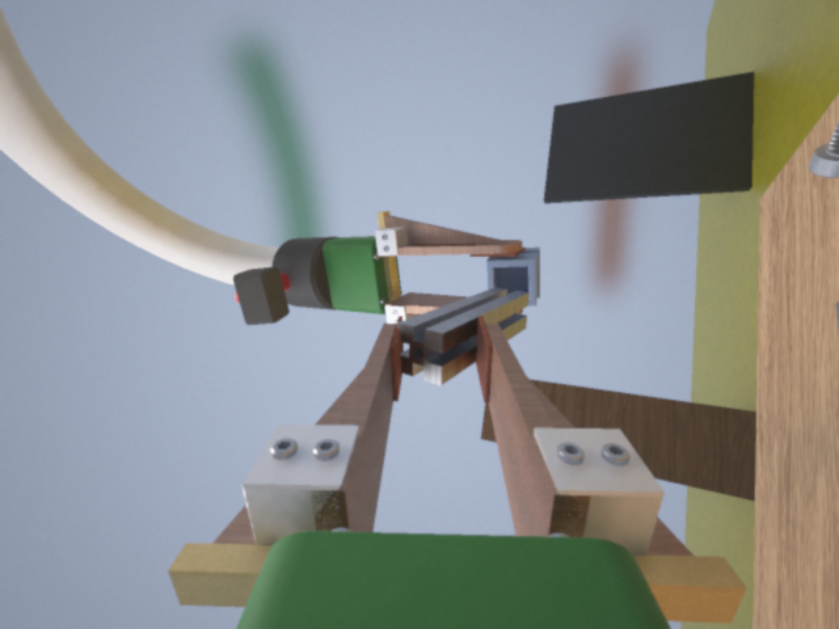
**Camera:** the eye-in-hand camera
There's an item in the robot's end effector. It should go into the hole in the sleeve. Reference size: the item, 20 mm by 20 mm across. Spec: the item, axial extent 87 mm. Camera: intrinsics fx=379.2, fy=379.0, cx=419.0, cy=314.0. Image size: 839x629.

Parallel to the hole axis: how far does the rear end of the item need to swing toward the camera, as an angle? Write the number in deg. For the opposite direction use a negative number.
-1
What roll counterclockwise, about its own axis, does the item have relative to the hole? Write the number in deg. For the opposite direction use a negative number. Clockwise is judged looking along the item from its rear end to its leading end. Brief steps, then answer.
Across its leading end, its midline runs from (508, 325) to (511, 289)
Matched to the hole, that would run from (510, 325) to (510, 289)
So it's rolled about 5° clockwise
So: -5
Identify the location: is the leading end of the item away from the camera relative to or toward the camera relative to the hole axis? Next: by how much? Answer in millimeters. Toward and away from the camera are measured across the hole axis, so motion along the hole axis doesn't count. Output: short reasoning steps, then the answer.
Leading end at (510, 307), hole at (511, 283)
Gap along the axis ≈ 26.3 mm
Pushed straight in, it lands at (514, 294)
Its miss has a component of 9.4 px away from the camera
Scale that way ≈ 1.59 px/mm
Offset = 9.4 / 1.59 = 5.9 mm
So: Away, 5.9 mm
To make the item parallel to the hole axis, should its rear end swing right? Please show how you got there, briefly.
Leading end at (510, 307)
50 mm back along its center line: (466, 329)
If it were straight, that would be at (499, 343)
The difference has a component of 35.5 px left
At about 2.31 px/mm, that's 35.5 / 2.31 = 15.4 mm
Its rear end leans asin(15.4 / 50) = 18° that way, so its leading end points right
So: Yes
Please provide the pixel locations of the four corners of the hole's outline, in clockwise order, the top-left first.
(493, 267), (528, 266), (528, 299), (495, 299)
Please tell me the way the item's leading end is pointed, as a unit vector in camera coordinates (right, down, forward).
[0.58, -0.21, 0.79]
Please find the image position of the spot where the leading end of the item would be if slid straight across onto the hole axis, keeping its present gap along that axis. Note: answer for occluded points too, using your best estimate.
(506, 295)
